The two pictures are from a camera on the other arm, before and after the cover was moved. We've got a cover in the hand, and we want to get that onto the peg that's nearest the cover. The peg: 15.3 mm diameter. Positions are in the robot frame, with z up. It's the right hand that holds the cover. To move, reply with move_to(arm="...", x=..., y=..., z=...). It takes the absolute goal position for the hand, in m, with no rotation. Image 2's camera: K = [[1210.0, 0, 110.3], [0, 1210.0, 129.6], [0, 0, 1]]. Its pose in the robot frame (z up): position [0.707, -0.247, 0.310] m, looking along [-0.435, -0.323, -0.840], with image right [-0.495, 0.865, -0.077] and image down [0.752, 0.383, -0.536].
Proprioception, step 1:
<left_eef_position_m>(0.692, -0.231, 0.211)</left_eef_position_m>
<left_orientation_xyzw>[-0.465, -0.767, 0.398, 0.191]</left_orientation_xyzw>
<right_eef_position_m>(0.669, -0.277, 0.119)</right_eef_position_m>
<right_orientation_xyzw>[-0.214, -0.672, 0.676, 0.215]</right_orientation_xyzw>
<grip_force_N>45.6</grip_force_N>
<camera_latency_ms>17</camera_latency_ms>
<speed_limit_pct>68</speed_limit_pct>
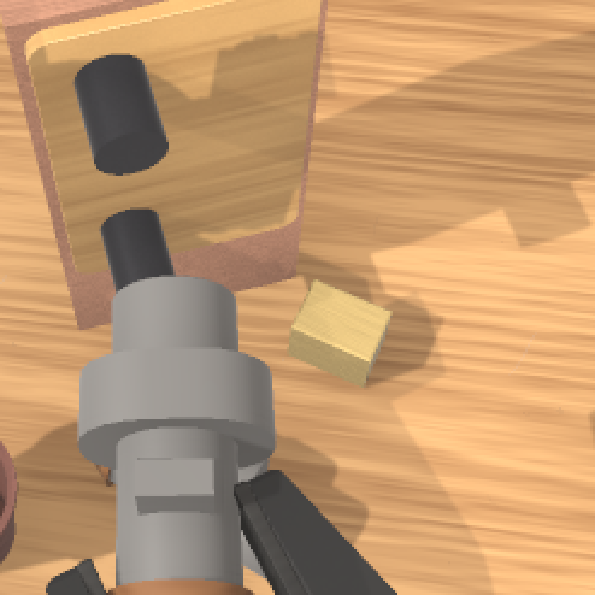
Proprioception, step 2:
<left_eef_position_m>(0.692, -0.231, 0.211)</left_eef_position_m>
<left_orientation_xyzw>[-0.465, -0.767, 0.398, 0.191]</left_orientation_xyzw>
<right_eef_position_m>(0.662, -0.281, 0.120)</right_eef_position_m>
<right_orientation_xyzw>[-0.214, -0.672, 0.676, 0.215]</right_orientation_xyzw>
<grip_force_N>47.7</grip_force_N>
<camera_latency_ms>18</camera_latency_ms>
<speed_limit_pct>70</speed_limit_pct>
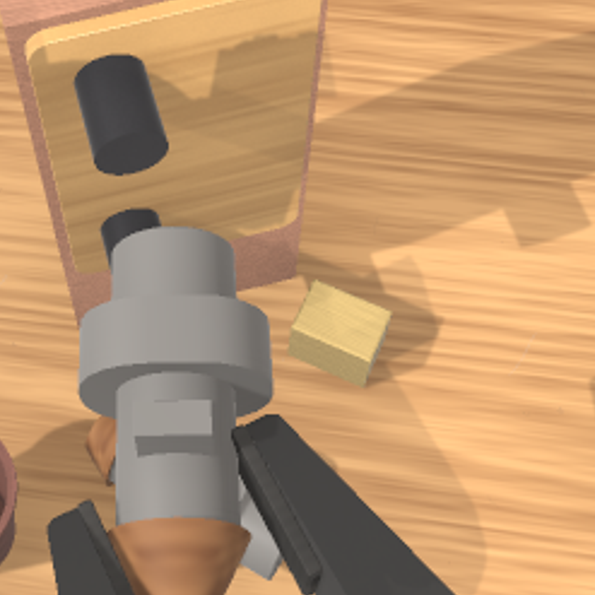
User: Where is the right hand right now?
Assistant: (0.662, -0.281, 0.120)
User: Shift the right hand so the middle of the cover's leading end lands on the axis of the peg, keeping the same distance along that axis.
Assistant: move_to(arm="right", x=0.663, y=-0.282, z=0.105)
